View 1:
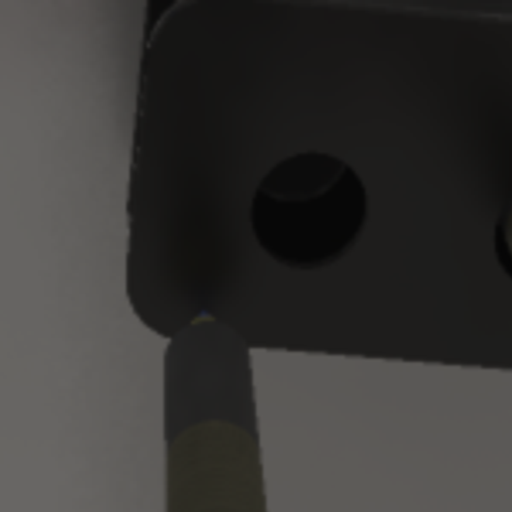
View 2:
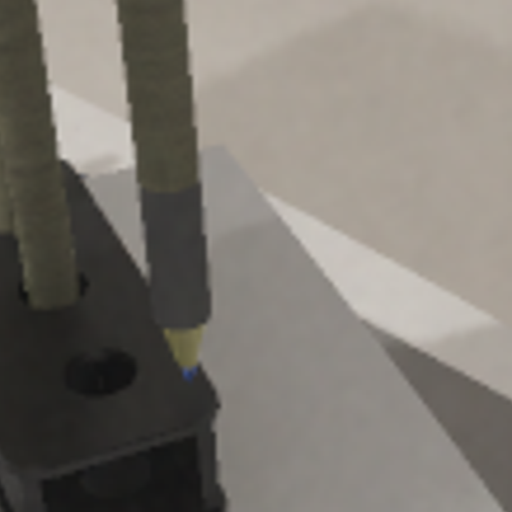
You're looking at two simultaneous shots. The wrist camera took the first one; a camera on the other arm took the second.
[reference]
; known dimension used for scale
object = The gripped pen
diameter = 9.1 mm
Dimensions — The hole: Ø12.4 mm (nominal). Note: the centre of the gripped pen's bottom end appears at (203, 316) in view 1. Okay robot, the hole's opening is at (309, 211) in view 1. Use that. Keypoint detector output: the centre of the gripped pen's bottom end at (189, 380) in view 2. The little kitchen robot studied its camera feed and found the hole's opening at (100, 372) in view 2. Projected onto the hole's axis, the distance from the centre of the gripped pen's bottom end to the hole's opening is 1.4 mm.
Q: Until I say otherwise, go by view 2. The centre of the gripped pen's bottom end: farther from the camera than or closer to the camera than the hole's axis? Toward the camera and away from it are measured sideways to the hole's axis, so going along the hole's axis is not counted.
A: Closer

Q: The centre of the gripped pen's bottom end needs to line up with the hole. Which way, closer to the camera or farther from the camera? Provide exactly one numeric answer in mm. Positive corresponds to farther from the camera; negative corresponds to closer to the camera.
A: 7

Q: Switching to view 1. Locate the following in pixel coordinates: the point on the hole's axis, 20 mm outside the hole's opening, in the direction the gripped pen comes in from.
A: (322, 277)

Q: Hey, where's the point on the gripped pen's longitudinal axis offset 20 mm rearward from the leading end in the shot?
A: (208, 387)

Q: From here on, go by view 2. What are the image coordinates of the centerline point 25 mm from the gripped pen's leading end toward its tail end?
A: (176, 253)

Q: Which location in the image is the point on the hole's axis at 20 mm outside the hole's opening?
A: (85, 273)

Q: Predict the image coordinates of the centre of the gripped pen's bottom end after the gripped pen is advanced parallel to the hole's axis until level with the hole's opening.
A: (189, 386)

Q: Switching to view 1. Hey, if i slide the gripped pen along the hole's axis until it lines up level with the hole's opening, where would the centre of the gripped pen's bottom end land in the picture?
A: (203, 311)
